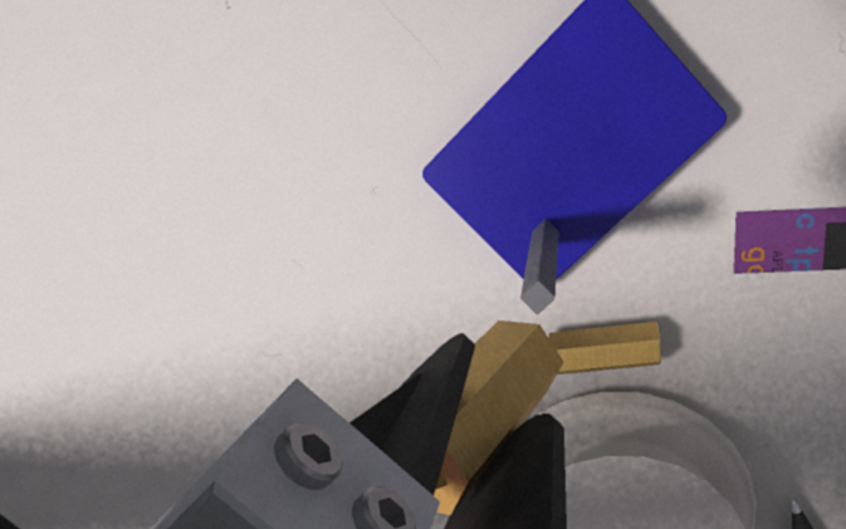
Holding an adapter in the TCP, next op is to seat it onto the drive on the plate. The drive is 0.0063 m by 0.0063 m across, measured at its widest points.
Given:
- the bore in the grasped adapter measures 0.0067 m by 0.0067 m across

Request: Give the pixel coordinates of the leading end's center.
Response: (523, 356)
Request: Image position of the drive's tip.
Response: (537, 298)
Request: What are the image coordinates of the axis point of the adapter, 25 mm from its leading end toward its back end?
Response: (458, 429)
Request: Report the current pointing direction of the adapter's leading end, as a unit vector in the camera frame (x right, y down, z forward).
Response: [0.42, -0.46, 0.78]
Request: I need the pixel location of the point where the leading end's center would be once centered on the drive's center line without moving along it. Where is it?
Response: (525, 398)
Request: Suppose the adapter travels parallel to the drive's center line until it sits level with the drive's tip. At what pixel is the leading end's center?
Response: (535, 266)
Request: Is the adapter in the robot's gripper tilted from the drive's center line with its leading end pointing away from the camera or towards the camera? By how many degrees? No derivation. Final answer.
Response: towards, 11°
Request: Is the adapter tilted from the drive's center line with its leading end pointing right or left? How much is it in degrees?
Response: right, 20°
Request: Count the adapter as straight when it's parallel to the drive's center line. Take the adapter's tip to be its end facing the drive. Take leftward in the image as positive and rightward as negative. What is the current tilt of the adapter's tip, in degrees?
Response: -20°
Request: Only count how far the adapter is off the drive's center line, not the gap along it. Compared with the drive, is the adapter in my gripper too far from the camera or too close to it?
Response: It's too close to the camera.
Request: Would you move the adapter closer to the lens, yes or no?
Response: No
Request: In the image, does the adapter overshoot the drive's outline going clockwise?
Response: Yes.
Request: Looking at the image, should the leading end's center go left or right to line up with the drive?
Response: right
